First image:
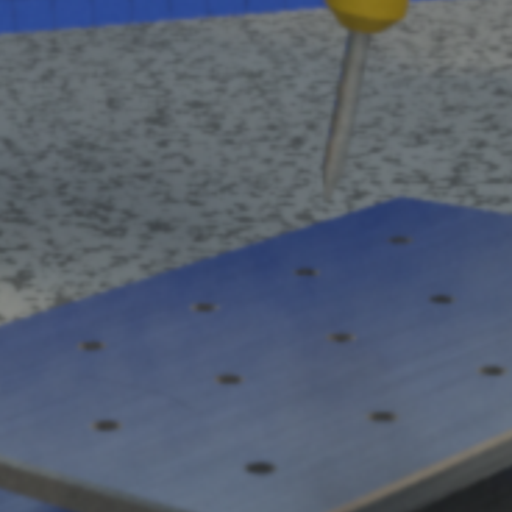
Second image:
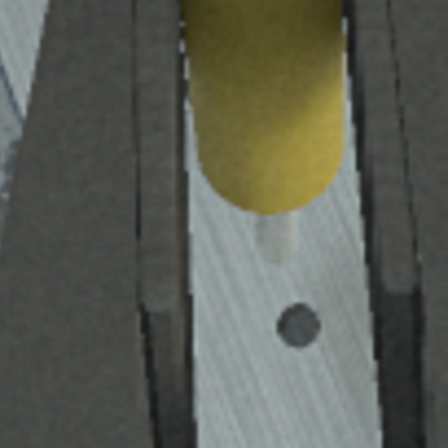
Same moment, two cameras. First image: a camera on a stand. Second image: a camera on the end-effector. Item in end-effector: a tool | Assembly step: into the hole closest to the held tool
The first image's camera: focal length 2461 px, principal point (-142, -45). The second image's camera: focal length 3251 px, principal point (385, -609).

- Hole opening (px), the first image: (306, 272)
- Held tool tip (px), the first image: (326, 201)
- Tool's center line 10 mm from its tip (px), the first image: (347, 98)
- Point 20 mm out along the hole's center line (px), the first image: (301, 58)
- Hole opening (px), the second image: (298, 326)
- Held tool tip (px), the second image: (278, 263)
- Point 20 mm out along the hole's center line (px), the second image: (236, 265)
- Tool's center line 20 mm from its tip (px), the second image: (269, 131)
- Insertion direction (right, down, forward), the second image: [0.13, 0.41, 0.90]
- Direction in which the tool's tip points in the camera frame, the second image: [-0.01, 0.55, 0.83]
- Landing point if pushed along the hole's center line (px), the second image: (296, 282)
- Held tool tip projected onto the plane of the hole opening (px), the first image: (328, 268)
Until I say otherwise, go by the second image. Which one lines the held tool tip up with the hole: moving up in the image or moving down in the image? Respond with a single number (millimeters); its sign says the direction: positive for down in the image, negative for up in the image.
+2
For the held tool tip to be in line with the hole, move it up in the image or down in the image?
Down
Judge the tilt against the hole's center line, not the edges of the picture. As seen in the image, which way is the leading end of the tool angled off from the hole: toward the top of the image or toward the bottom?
bottom
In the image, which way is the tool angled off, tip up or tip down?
Tip down
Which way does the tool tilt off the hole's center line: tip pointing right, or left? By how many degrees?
8° left
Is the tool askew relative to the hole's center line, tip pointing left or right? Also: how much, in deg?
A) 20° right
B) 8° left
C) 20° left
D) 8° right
B
